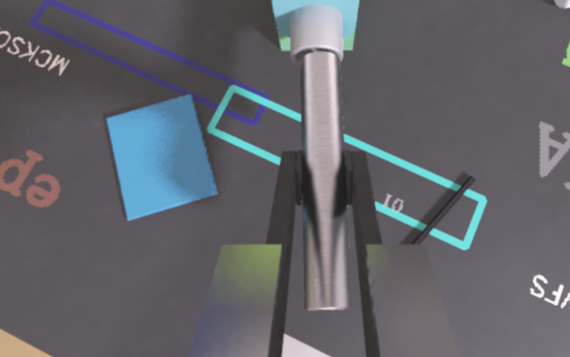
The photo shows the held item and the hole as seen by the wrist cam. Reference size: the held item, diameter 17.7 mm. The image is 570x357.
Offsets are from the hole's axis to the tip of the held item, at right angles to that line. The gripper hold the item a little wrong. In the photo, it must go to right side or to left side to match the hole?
Left side
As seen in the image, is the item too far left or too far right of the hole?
Too far right
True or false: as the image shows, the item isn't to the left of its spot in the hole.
True
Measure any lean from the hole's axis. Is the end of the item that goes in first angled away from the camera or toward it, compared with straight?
away
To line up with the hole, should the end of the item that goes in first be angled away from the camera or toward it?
toward
